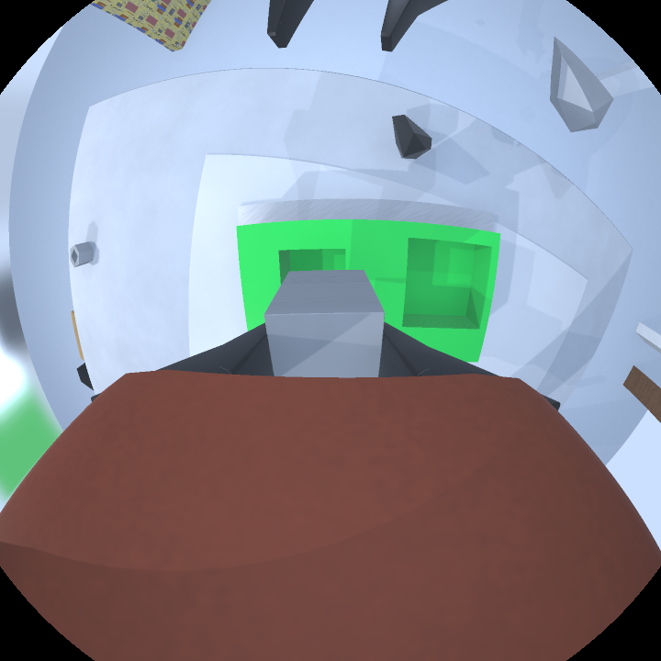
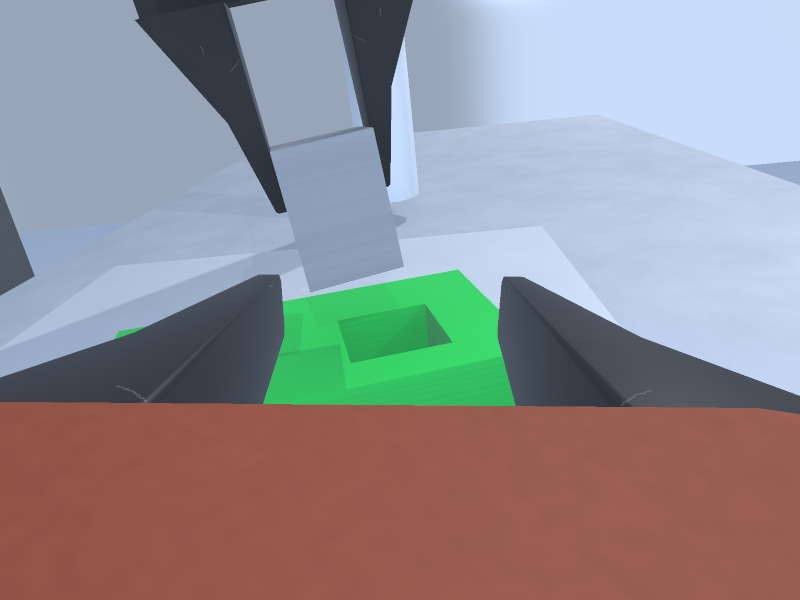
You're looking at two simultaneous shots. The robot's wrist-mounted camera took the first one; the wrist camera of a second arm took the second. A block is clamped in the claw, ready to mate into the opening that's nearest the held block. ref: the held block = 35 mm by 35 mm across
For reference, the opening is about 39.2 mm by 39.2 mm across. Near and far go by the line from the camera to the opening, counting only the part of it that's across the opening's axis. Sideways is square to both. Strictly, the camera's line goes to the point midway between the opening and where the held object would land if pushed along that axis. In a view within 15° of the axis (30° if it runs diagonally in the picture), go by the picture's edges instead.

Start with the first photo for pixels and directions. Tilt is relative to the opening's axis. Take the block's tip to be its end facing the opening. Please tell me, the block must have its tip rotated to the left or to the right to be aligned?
To the right.
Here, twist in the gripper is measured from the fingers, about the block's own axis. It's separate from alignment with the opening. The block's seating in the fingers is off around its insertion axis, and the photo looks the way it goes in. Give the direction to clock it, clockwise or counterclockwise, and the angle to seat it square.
clockwise, 2°
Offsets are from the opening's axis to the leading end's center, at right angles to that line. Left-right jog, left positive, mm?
13 mm
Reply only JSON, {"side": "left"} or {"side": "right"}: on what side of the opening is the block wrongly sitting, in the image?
{"side": "right"}
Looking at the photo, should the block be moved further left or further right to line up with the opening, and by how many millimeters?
Further left, 13 mm
